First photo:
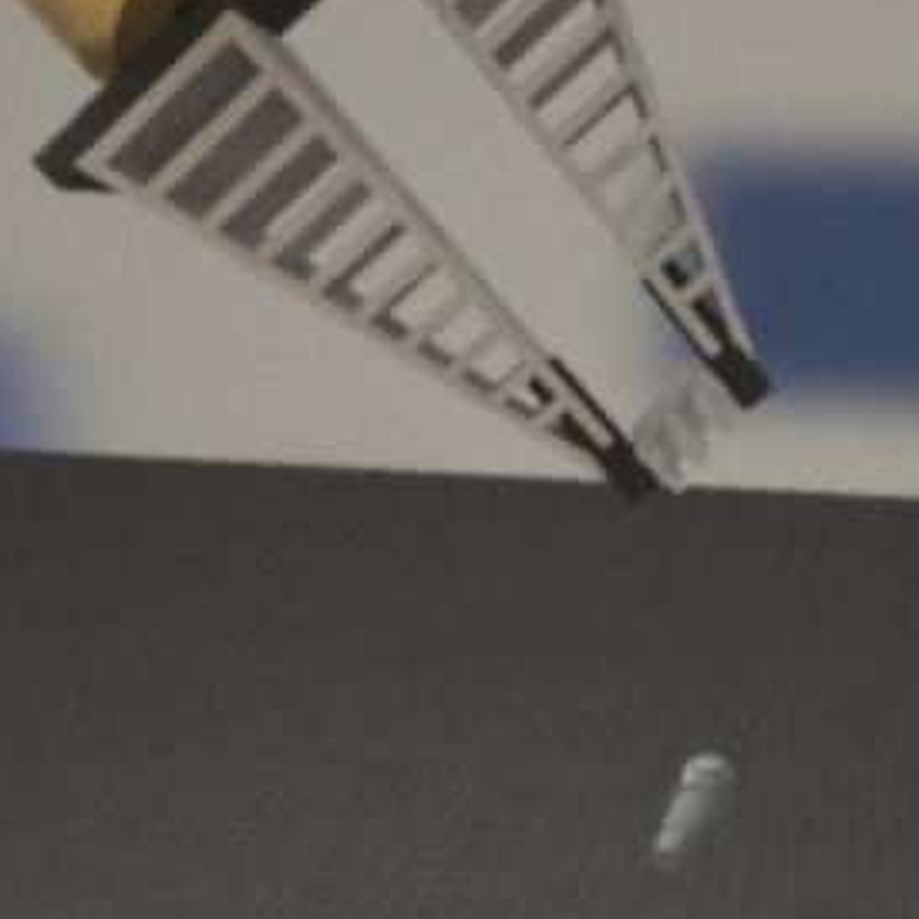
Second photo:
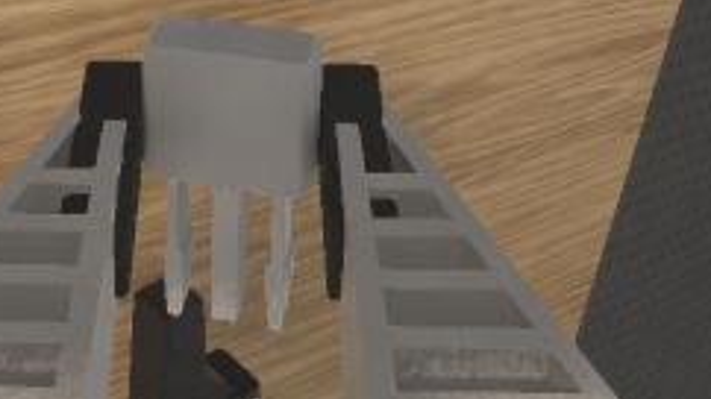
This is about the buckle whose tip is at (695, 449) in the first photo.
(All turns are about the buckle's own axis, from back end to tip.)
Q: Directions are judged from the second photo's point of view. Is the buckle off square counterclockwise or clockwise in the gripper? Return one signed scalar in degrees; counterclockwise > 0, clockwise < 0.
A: -11
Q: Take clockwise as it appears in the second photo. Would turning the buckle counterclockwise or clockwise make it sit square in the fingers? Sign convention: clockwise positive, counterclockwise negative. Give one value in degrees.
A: -11
